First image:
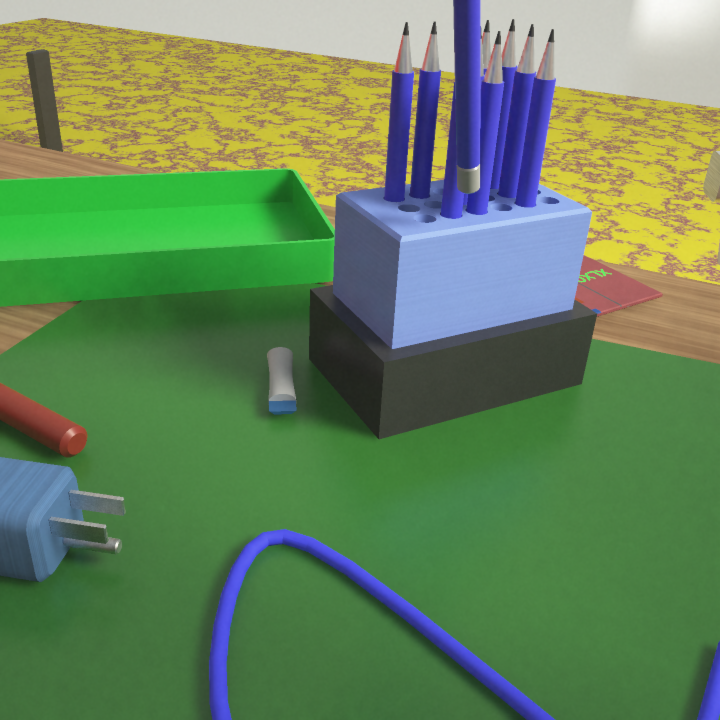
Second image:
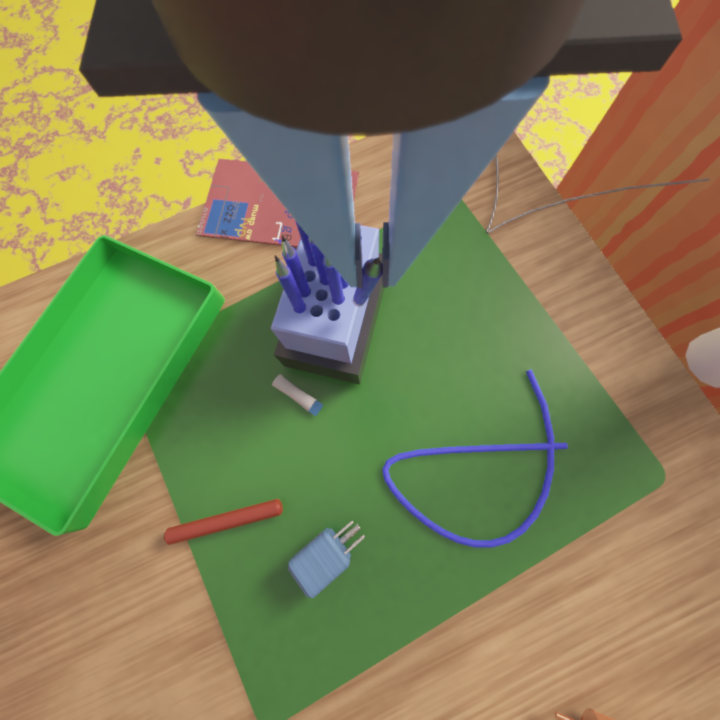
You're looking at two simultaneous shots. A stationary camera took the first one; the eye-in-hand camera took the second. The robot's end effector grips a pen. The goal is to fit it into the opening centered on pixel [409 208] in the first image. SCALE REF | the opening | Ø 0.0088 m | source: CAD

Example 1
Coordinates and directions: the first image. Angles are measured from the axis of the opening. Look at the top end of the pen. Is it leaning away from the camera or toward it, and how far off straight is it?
Toward the camera, 16 degrees

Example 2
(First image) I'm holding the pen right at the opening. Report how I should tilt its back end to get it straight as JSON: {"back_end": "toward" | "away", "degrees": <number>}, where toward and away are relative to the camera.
{"back_end": "away", "degrees": 16}

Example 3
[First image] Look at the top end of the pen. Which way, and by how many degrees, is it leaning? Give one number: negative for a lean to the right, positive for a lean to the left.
+7°

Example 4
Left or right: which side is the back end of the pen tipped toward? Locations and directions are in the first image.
Left

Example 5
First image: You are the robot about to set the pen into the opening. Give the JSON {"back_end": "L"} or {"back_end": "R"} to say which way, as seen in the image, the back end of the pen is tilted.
{"back_end": "L"}

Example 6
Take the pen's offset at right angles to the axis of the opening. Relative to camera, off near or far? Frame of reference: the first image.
Near

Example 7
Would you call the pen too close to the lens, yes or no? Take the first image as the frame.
Yes

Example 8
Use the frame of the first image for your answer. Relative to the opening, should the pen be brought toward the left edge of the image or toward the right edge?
It should be brought toward the left edge.
